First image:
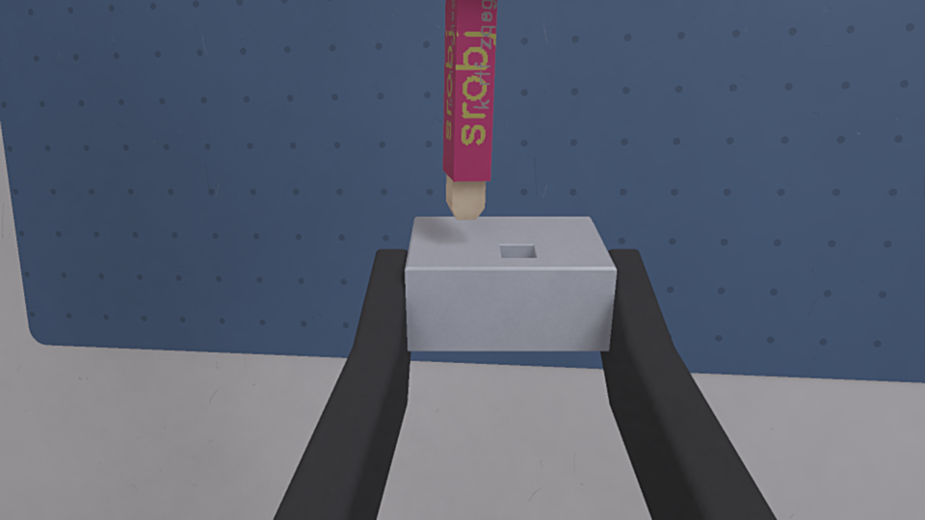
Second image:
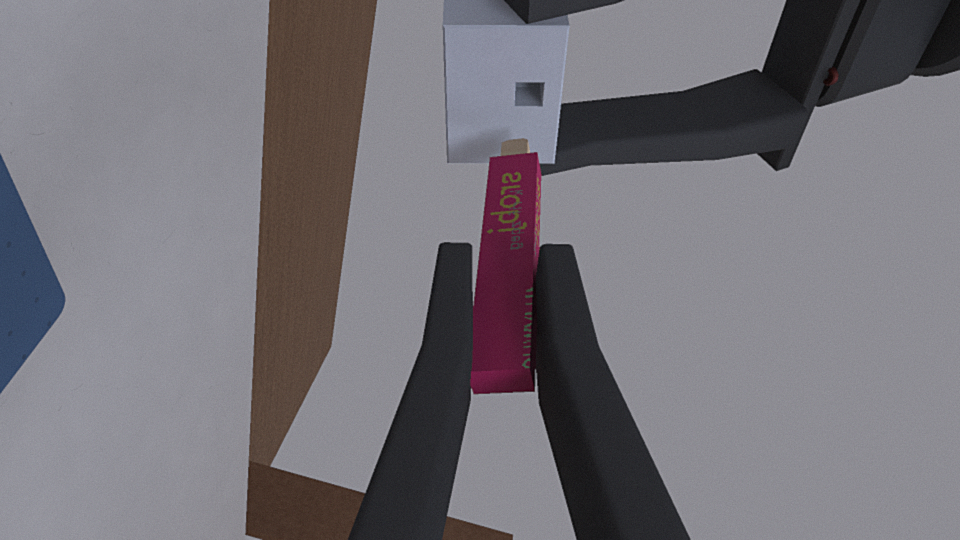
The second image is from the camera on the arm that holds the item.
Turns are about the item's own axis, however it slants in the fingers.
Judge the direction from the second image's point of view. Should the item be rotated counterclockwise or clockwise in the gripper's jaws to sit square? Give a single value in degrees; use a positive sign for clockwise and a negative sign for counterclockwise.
13
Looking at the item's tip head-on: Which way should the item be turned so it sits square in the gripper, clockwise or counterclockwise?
counterclockwise
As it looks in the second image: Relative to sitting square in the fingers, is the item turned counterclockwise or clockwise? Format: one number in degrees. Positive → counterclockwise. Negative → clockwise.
13
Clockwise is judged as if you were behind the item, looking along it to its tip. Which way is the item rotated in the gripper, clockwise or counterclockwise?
counterclockwise
